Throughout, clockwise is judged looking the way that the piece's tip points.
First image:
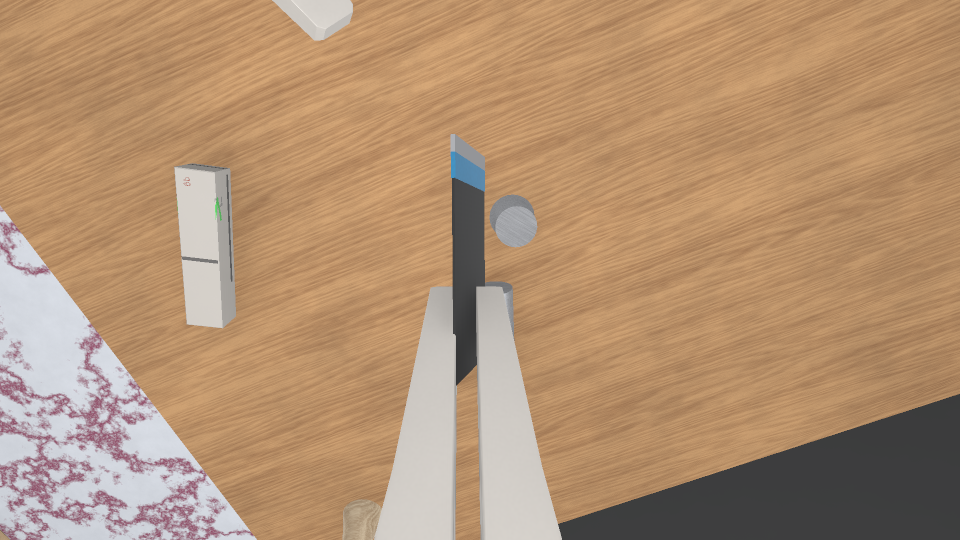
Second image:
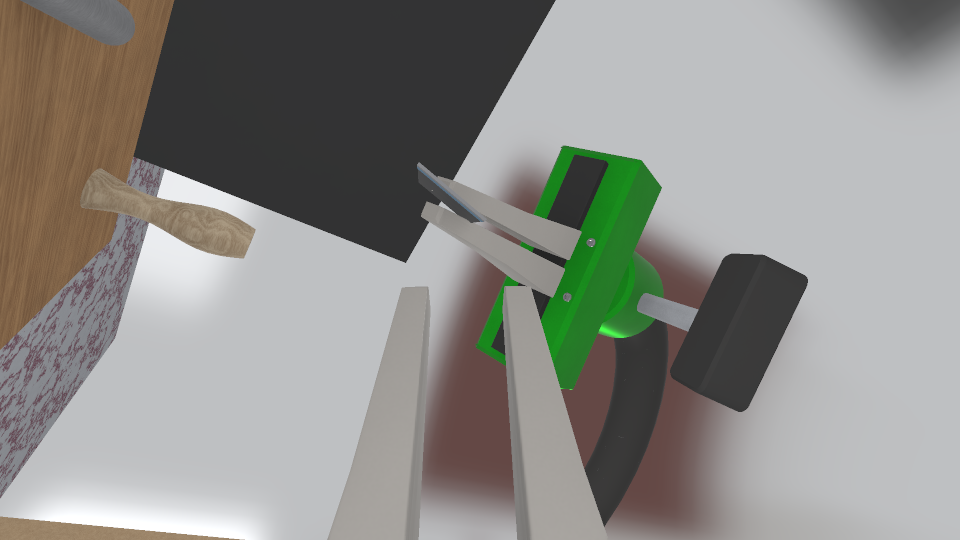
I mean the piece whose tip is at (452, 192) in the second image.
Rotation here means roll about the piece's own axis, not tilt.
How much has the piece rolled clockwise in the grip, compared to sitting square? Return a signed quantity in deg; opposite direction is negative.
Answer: -16.0
